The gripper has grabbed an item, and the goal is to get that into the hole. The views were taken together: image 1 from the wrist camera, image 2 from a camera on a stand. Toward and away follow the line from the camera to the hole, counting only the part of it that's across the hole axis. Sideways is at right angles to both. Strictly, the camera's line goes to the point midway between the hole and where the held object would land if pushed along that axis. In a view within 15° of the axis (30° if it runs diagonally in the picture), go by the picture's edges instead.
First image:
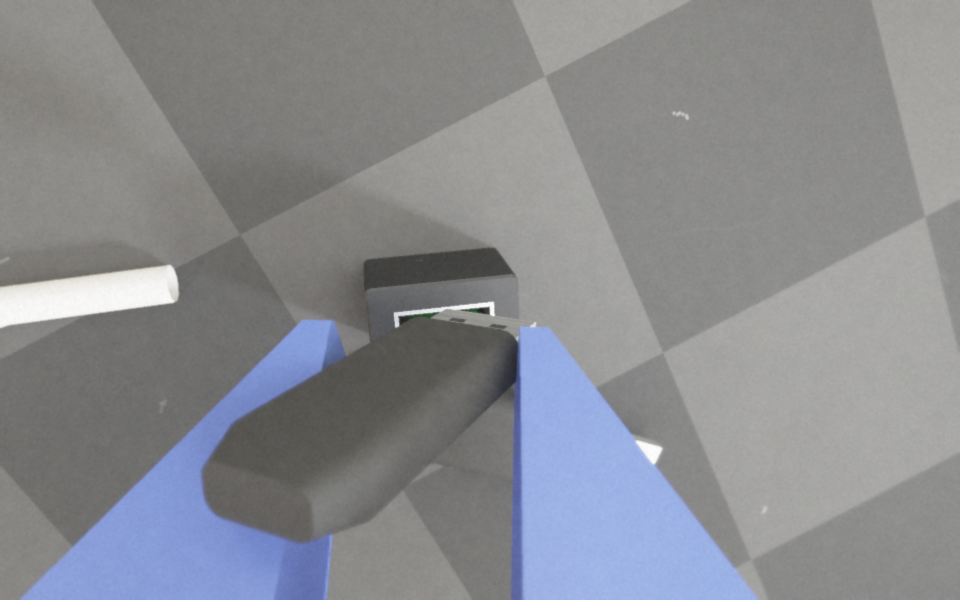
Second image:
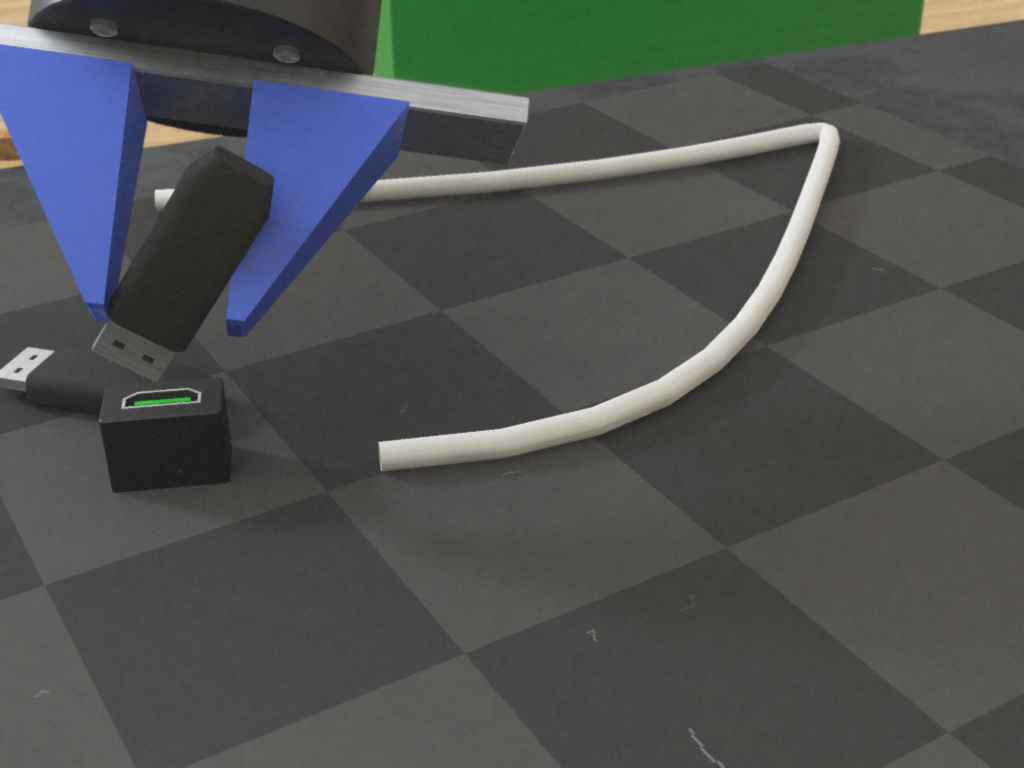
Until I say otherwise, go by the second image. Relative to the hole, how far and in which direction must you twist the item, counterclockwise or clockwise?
Twist it 3° counterclockwise.
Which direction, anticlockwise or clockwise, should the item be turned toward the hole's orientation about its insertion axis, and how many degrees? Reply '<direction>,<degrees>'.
anticlockwise,3
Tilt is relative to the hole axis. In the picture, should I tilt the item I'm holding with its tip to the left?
No
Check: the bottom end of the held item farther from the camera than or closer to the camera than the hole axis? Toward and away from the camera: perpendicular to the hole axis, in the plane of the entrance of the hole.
closer
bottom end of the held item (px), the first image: (490,329)
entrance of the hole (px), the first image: (445,325)
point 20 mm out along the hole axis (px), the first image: (463,378)
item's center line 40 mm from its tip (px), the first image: (319,454)
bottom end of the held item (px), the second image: (125,361)
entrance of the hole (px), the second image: (162,397)
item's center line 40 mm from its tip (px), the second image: (221,204)
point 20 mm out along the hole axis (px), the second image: (148,310)
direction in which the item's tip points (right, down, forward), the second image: [-0.56, 0.73, 0.40]
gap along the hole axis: 10.5 mm
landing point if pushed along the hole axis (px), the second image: (133,407)
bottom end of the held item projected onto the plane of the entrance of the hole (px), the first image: (478,305)
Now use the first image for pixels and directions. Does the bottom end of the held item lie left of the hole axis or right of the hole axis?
right
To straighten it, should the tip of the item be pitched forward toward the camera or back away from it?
The tip should be pitched forward toward the camera.
